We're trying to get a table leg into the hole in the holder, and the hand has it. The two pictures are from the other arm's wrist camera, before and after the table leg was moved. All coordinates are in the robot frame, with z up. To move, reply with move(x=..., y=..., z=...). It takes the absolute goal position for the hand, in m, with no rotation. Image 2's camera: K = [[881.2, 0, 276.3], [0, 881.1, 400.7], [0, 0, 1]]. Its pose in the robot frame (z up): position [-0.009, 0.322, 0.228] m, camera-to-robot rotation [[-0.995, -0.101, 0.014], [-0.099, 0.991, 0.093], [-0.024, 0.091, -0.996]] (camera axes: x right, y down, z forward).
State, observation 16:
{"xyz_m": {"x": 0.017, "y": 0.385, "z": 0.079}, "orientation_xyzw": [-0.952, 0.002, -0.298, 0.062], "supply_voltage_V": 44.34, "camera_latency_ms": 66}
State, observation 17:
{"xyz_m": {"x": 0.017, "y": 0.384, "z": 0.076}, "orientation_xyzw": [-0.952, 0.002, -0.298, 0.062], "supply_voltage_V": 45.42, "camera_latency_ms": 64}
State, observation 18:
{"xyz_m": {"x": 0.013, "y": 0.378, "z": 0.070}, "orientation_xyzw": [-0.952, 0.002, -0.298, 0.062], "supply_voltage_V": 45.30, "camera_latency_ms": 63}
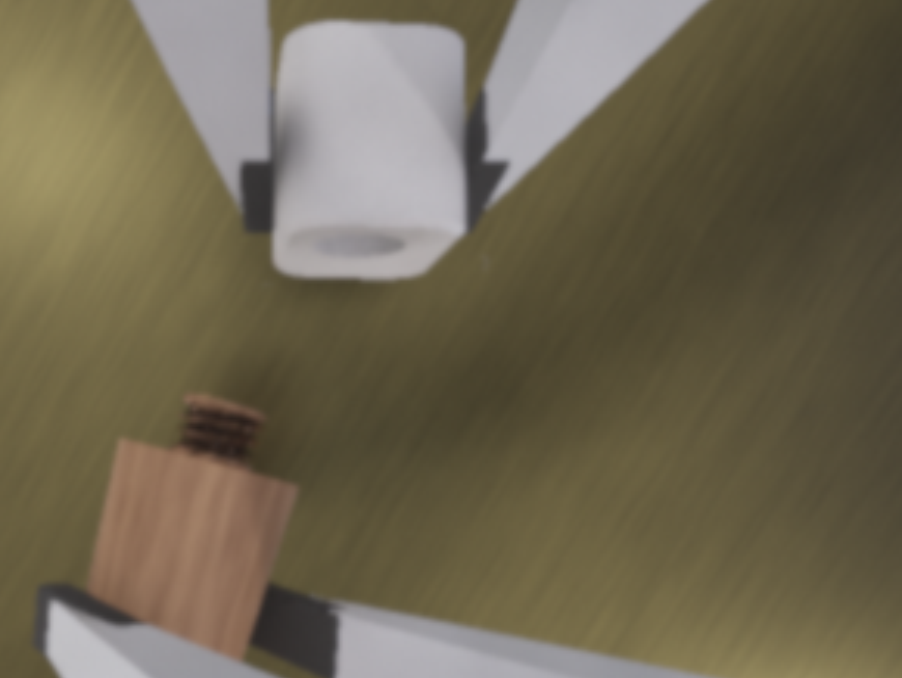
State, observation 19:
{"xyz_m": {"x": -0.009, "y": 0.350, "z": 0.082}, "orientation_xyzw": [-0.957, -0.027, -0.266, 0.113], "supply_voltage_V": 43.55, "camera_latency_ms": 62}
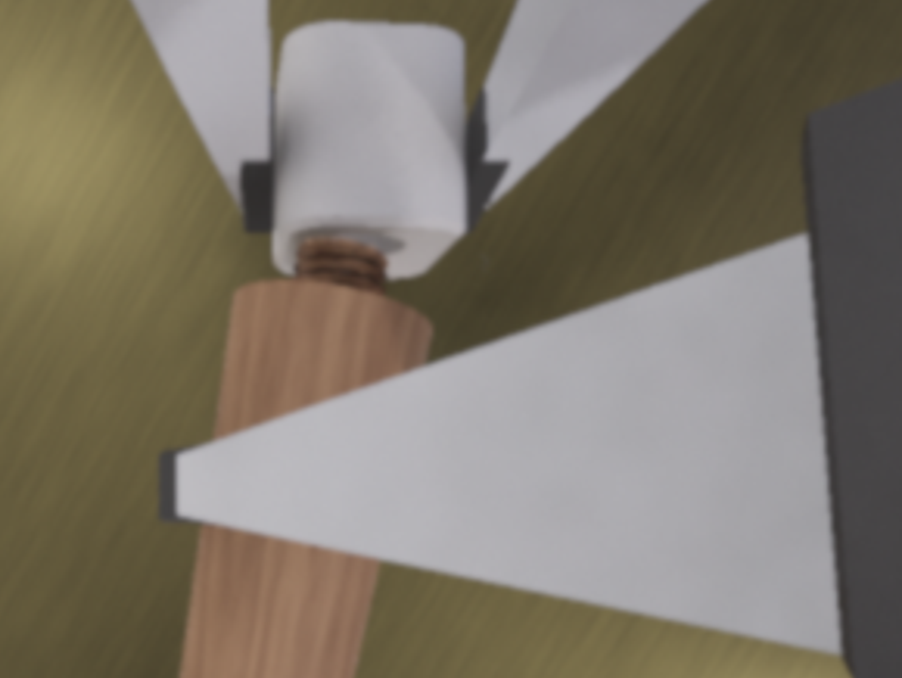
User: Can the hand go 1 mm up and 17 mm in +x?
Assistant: move(x=0.008, y=0.350, z=0.083)
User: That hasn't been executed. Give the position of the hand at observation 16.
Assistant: {"x": 0.017, "y": 0.385, "z": 0.079}
